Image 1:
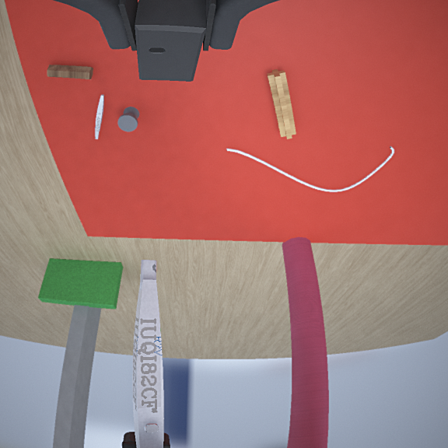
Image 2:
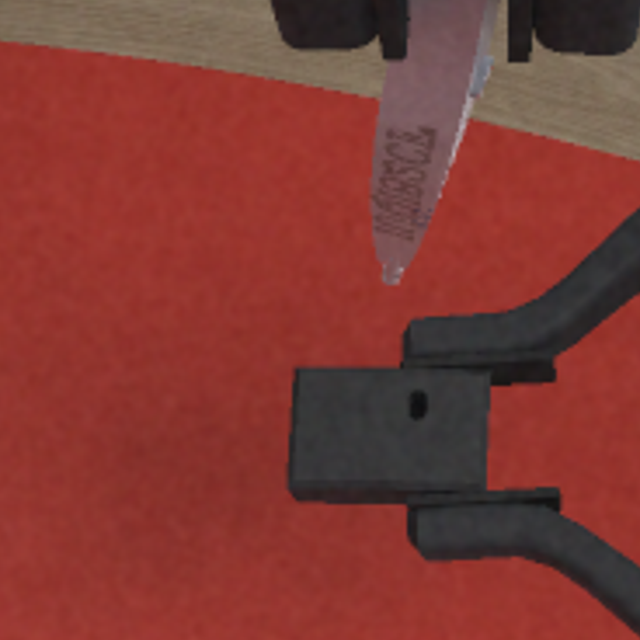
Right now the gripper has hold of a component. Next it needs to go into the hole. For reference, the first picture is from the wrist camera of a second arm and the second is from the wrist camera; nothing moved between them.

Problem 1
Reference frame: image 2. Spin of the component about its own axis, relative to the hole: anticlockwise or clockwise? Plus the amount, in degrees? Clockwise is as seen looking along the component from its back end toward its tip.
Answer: Hard to tell from this view: somewhere between 20° clockwise and 11° anticlockwise. A closer look or another angle would help.

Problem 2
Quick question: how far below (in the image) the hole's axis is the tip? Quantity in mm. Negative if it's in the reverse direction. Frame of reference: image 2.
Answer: 0.1

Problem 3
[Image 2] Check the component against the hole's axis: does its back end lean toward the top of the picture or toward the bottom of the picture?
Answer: Up

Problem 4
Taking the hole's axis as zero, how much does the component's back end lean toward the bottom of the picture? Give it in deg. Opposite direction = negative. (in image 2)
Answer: -2

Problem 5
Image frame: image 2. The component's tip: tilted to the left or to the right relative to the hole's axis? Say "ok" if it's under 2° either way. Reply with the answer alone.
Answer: Left
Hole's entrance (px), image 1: (157, 50)
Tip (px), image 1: (149, 260)
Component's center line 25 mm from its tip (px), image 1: (147, 348)
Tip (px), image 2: (393, 269)
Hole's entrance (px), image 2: (417, 405)
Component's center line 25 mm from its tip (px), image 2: (412, 179)
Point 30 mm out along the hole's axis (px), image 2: (408, 354)
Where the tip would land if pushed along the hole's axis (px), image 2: (416, 405)
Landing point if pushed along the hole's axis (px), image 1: (157, 50)

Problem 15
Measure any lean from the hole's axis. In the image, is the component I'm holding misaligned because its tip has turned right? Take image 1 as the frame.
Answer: Yes

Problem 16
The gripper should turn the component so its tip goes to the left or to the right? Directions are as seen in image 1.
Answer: So the tip goes to the left.
